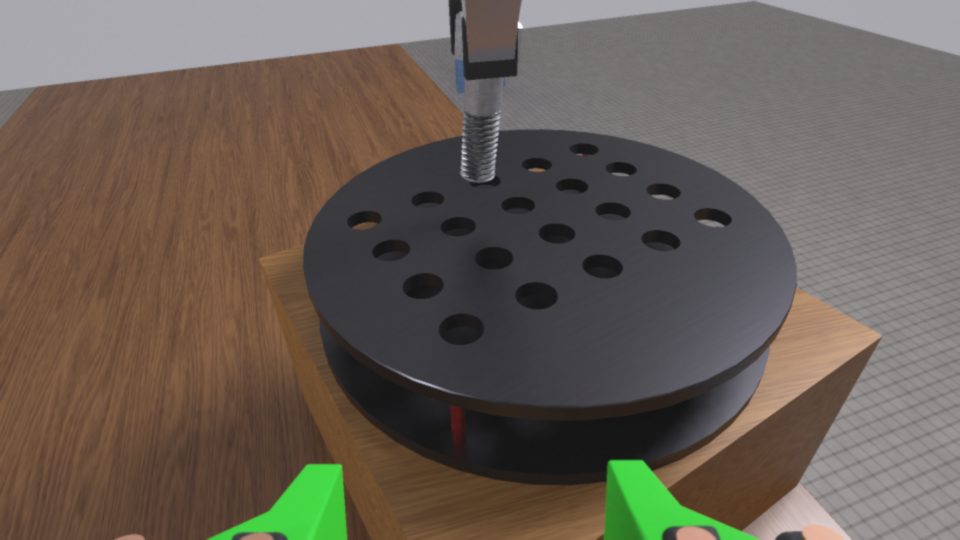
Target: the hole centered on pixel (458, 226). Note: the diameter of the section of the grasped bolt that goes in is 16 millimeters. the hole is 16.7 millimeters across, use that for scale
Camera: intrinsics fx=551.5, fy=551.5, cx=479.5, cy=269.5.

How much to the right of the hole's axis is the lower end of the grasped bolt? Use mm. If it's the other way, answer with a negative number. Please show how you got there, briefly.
Tip at (477, 175), hole at (458, 226)
Gap along the axis ≈ 21.7 mm
Pushed straight in, it lands at (478, 216)
Its miss has a component of 20.8 px to the right
Scale that way ≈ 2.13 px/mm
Offset = 20.8 / 2.13 = 9.8 mm
=> +9.8
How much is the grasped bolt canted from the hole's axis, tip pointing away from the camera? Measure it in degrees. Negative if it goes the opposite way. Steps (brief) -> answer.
Tip at (477, 175)
30 mm back along its center line: (482, 110)
If it were straight, that would be at (475, 110)
The difference has a component of 0.5 px further from the camera
At about 0.89 px/mm, that's 0.5 / 0.89 = 0.6 mm
Its top leans asin(0.6 / 30) = 1° that way, so its tip points nearer to the camera
=> -1
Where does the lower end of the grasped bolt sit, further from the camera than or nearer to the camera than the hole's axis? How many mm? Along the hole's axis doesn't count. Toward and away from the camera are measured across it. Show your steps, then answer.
Tip at (477, 175), hole at (458, 226)
Gap along the axis ≈ 21.7 mm
Pushed straight in, it lands at (478, 216)
Its miss has a component of 9.0 px further from the camera
Scale that way ≈ 1.13 px/mm
Offset = 9.0 / 1.13 = 8.0 mm
=> Further, 8.0 mm
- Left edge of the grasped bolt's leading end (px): (461, 174)
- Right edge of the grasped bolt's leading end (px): (493, 176)
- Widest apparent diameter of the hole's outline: 36 px
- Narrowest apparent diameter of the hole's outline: 19 px
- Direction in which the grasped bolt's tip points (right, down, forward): [-0.07, 0.81, 0.58]
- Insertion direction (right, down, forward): [0.02, 0.80, 0.60]
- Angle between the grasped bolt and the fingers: 5°
